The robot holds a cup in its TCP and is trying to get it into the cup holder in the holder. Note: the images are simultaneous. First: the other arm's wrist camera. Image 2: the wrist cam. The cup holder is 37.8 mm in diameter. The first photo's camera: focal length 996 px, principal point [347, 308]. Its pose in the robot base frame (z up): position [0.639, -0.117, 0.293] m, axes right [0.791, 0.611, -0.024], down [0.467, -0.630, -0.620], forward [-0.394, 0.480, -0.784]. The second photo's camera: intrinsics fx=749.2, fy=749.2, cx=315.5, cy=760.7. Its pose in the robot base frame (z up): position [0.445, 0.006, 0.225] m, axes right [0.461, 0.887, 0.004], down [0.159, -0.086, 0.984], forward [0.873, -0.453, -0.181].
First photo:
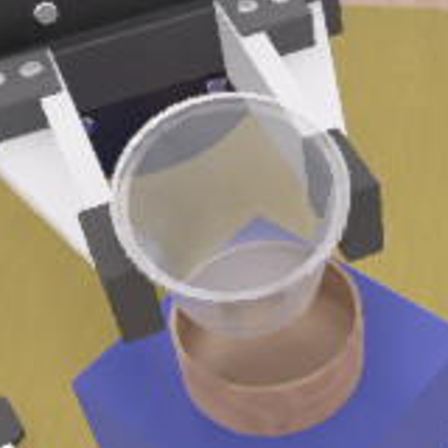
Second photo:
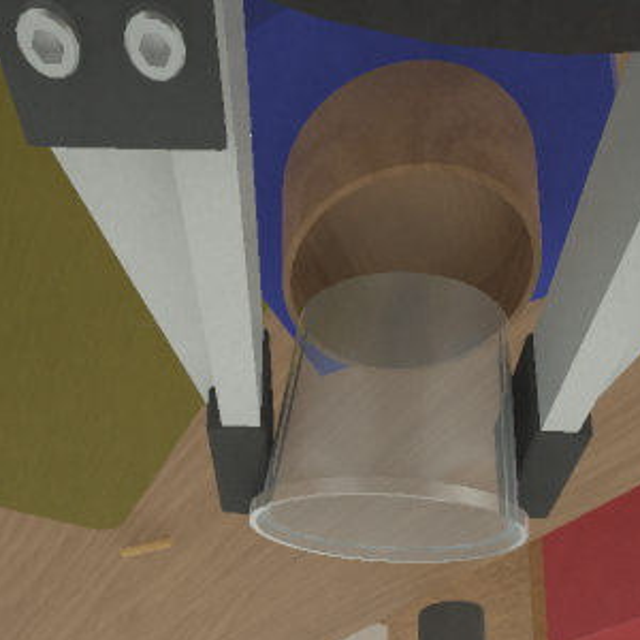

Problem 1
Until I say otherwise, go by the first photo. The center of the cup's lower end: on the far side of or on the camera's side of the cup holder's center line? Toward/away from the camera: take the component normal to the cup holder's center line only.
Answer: Far side
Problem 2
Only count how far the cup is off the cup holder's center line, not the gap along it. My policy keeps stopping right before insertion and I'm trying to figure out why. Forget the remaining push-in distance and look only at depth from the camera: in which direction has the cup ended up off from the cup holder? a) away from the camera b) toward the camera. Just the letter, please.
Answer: a
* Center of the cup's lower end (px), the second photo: [402, 333]
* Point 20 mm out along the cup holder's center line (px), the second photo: [412, 399]
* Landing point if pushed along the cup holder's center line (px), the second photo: [400, 265]
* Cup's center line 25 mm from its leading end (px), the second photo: [388, 502]
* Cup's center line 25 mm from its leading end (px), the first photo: [233, 204]
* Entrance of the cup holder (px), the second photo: [409, 285]
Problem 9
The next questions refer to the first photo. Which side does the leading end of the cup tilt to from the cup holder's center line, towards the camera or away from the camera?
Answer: Away
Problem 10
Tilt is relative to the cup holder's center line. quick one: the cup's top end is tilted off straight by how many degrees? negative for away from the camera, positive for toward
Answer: +15°
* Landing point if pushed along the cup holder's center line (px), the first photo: [250, 302]
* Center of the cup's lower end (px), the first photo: [245, 265]
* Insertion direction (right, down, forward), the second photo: [0.00, -0.98, 0.18]
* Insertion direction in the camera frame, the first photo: [0.02, 0.62, 0.78]
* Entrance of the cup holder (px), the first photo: [265, 311]
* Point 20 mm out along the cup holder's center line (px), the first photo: [256, 248]
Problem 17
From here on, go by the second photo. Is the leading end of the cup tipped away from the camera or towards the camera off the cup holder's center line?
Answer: Towards
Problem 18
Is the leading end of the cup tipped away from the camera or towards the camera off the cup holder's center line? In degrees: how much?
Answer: Towards, 14°
